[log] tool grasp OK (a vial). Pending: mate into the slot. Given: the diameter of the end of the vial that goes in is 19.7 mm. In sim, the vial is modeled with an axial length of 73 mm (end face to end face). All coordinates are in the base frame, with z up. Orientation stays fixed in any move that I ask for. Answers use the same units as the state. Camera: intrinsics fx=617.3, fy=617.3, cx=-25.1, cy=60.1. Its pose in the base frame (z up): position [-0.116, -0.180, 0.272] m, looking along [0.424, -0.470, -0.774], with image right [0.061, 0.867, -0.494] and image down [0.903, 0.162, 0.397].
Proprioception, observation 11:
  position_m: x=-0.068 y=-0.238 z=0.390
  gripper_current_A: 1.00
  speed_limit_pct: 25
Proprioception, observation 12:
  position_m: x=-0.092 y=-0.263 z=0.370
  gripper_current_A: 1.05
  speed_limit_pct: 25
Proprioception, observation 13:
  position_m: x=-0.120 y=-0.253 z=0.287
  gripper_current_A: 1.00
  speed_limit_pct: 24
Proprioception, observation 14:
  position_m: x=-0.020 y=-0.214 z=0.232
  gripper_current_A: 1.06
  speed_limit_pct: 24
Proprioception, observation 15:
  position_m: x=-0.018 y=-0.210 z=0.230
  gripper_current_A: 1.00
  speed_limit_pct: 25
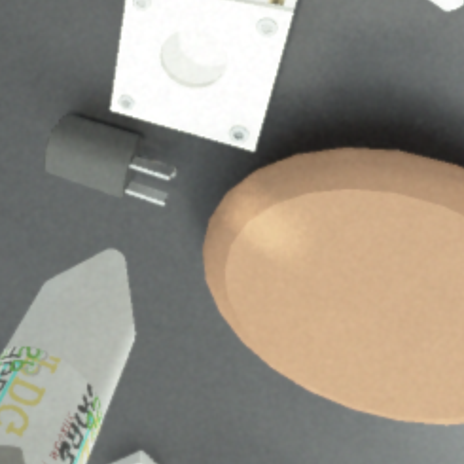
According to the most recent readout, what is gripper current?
1.00 A
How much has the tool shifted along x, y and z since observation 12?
x=0.074 y=0.053 z=-0.140
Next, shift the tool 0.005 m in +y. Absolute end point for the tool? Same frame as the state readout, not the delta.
x=-0.018 y=-0.205 z=0.230
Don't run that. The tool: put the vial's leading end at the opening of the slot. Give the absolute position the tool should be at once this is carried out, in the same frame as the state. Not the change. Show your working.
Now at x=-0.018 y=-0.210 z=0.230
Move by x=-0.010 y=-0.003 z=-0.085
x: -0.018 - 0.010 = -0.028
y: -0.210 - 0.003 = -0.213
z: 0.230 - 0.085 = 0.145
Answer: x=-0.028 y=-0.213 z=0.145
